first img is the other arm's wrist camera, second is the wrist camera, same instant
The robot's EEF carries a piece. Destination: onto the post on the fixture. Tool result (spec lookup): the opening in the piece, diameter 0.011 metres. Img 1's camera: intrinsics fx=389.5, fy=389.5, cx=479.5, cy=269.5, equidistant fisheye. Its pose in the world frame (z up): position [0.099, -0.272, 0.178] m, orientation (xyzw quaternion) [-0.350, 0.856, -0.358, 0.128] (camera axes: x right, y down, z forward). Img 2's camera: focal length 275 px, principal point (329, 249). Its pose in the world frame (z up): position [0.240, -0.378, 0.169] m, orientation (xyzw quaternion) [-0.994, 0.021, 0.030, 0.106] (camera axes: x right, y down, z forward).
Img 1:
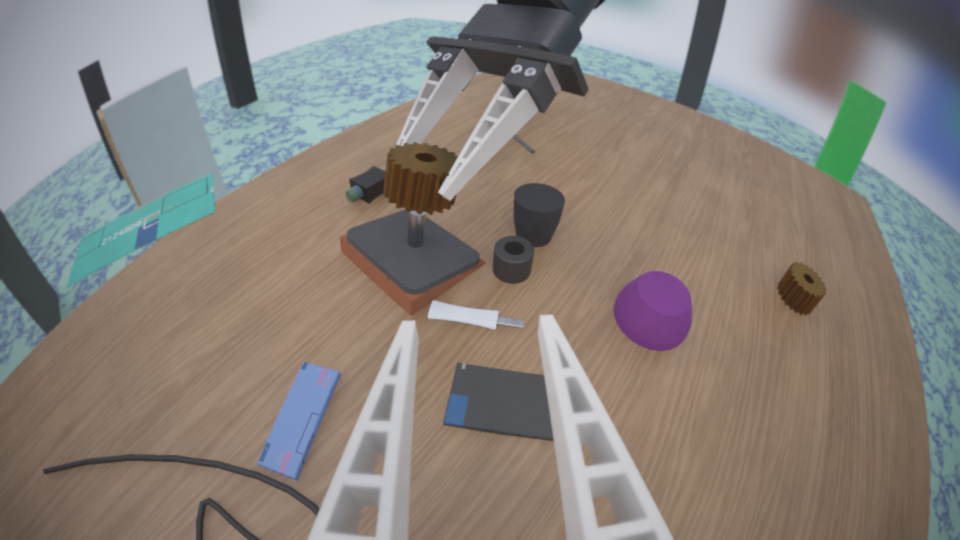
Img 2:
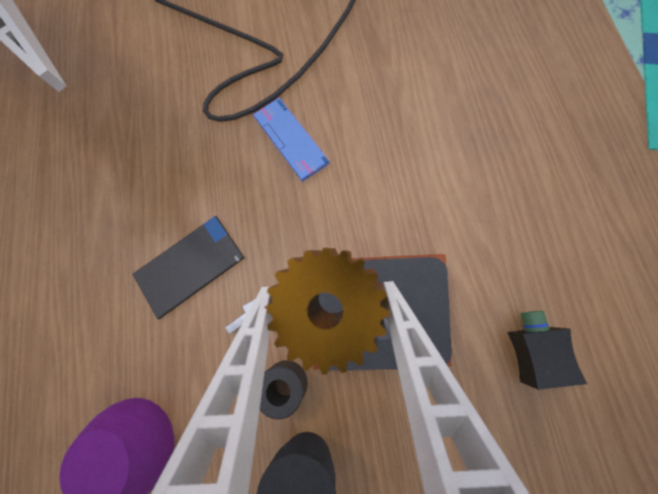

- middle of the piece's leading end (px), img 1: (419, 194)
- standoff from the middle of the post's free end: 26.1 mm
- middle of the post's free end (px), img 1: (417, 211)
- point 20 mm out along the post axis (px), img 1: (420, 182)
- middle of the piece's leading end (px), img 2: (333, 298)
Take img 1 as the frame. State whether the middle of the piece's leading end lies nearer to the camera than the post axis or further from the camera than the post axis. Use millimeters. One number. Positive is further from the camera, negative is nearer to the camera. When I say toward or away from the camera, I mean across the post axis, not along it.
-28.8
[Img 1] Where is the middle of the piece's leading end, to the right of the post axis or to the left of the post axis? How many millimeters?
left, 0.1 mm
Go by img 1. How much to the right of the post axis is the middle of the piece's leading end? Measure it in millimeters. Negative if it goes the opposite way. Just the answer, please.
-0.1
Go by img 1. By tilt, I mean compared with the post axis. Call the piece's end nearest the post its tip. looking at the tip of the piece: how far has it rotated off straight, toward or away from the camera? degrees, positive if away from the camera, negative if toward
+3°
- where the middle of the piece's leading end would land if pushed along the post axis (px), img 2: (335, 289)
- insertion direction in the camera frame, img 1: [-0.17, 0.79, 0.59]
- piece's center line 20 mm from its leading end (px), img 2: (325, 309)
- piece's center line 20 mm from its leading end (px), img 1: (425, 160)
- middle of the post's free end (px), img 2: (383, 328)
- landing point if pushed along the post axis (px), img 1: (415, 236)
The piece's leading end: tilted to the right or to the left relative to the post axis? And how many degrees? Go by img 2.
right, 4°
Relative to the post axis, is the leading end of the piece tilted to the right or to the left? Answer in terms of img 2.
right
